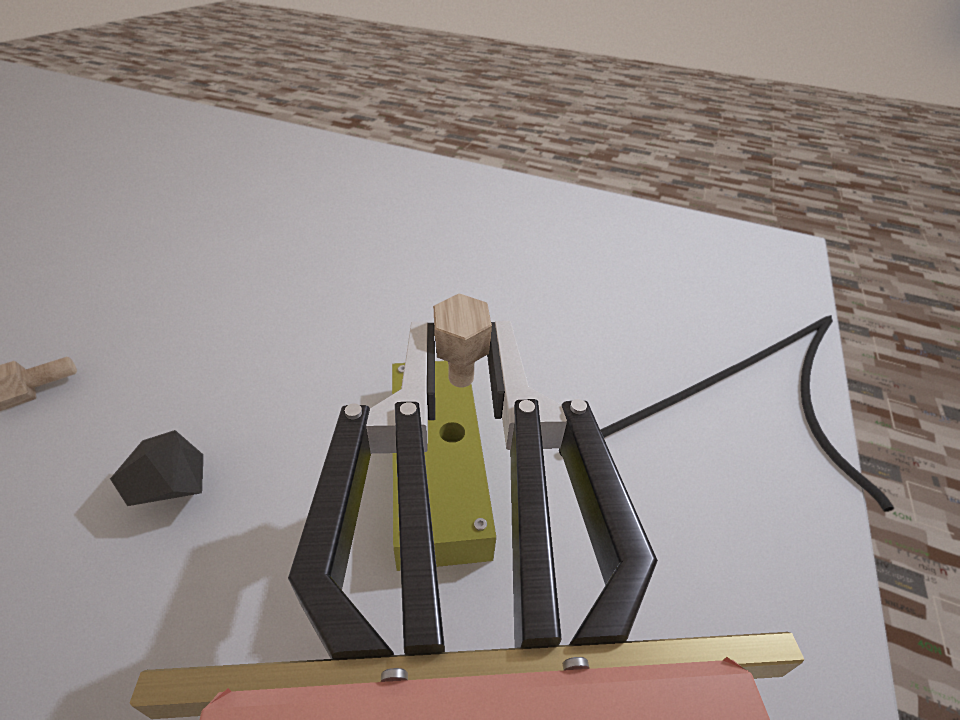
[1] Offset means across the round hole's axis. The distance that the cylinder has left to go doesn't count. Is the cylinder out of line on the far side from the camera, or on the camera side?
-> On the camera side, 8.2 mm.

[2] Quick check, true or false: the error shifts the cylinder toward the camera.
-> True

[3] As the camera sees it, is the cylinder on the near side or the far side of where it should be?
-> the near side

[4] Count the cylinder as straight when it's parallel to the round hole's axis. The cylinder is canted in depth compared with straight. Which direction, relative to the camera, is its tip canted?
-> Away from the camera

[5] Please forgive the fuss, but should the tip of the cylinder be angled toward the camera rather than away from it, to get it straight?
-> Yes

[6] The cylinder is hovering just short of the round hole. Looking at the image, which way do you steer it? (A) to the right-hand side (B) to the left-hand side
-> B
